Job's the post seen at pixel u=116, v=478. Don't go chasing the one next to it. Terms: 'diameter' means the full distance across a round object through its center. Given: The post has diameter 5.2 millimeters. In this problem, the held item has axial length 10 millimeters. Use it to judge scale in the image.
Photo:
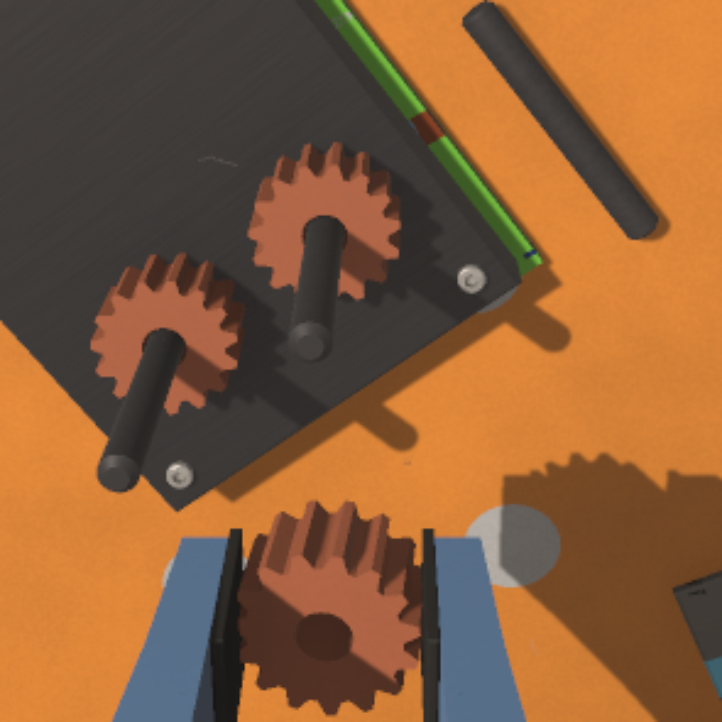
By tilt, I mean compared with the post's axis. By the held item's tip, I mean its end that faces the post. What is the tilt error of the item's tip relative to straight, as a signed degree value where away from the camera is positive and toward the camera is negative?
-2°
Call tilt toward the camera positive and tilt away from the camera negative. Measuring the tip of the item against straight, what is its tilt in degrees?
+2°
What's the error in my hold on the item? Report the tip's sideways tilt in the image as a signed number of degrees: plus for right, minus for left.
6°
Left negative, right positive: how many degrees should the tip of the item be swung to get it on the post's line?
-6°
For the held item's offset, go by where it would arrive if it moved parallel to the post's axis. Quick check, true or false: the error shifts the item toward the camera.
False
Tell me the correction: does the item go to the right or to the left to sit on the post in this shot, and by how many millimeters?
To the left, 27.6 millimeters
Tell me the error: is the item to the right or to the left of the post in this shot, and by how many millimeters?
To the right, 27.6 millimeters
